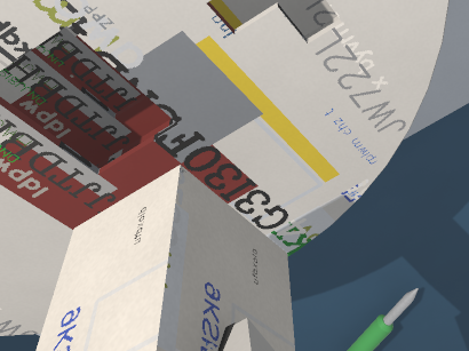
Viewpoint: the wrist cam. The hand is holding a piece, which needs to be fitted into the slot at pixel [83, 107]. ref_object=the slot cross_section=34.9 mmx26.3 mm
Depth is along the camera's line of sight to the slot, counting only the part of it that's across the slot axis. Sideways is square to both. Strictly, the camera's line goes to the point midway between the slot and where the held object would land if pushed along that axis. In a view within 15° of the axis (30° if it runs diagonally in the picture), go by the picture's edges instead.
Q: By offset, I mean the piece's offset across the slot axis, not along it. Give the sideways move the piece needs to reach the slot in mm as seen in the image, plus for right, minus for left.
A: -27 mm
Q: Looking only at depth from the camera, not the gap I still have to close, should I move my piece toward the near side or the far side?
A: Toward the near side.
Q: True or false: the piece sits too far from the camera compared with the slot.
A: True
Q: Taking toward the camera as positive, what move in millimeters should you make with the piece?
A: 3 mm
